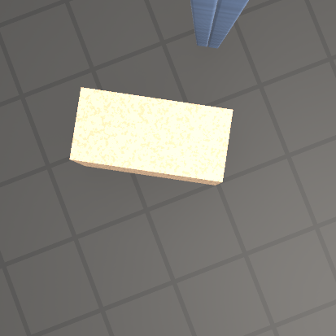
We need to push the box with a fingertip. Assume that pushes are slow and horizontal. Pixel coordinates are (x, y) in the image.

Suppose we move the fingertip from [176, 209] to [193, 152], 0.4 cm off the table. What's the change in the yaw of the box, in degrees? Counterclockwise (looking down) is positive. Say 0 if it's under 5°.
29
